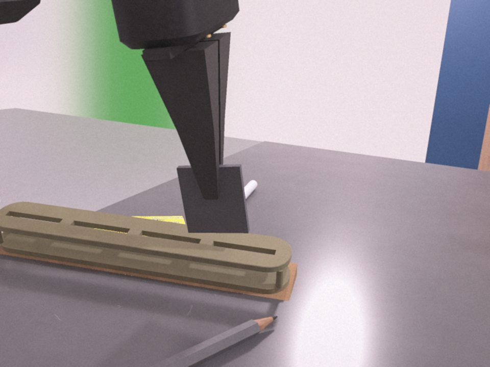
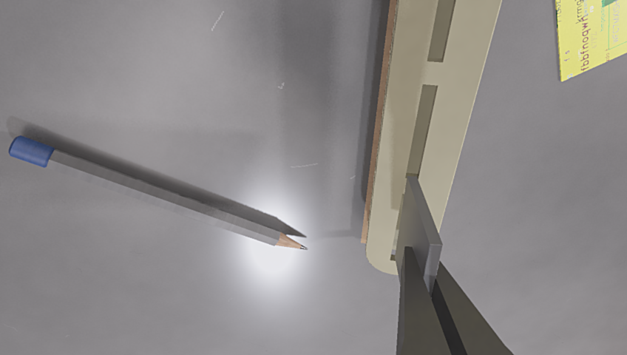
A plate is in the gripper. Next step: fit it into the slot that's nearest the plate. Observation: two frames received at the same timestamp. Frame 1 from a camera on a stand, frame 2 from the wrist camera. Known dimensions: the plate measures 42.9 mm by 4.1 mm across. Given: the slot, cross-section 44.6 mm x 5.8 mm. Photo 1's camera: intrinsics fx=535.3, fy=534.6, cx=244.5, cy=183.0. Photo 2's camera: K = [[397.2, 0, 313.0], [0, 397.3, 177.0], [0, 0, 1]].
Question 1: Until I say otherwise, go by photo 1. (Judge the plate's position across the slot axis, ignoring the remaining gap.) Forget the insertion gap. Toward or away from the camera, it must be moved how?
Toward the camera
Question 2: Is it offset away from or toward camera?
Away
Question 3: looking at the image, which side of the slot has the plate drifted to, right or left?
left
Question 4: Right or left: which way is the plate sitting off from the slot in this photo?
left
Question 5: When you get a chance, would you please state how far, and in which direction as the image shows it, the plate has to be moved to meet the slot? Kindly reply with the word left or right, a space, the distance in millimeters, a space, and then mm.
right 16.9 mm
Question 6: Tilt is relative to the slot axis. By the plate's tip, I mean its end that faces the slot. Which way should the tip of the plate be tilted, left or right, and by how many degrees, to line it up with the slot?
Left, 6.8 degrees
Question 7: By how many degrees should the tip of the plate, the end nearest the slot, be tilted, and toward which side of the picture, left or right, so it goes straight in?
6.8° to the left
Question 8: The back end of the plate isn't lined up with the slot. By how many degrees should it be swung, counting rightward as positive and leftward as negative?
+6.8°
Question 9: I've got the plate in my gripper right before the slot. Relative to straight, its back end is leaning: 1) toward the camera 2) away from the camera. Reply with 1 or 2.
2
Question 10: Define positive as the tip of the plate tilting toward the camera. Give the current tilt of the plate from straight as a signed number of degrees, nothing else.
8.2
